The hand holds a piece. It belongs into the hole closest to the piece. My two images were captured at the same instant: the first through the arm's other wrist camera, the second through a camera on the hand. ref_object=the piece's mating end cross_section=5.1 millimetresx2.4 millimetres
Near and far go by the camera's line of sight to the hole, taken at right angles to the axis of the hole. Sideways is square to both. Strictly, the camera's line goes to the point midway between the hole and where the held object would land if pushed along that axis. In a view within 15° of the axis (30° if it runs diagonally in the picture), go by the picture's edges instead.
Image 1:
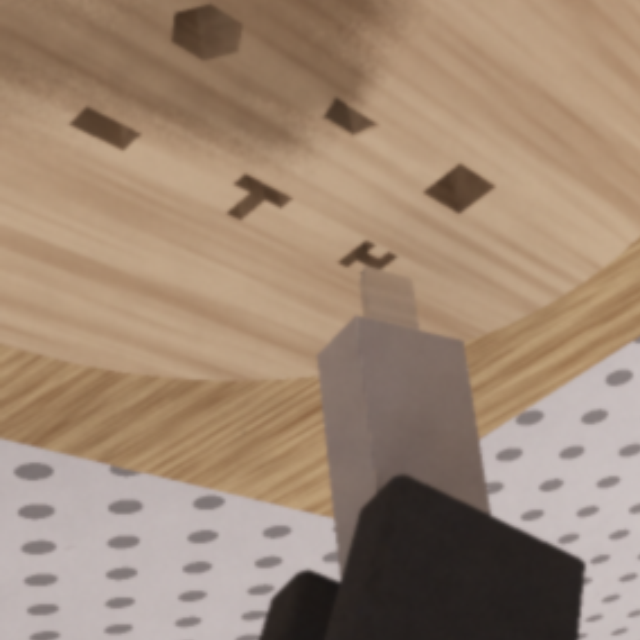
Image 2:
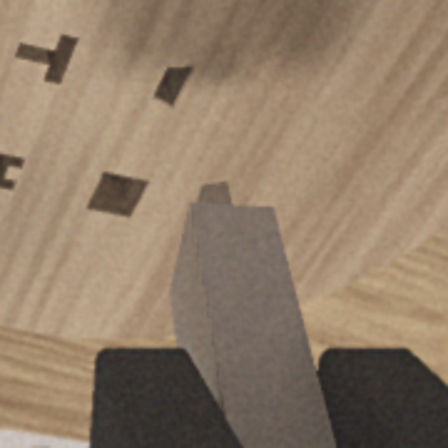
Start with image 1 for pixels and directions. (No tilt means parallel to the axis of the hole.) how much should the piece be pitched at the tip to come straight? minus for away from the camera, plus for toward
-3.8°

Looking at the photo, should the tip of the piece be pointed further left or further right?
It should be pointed further left.

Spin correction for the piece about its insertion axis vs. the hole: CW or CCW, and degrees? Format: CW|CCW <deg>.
CW 14.4
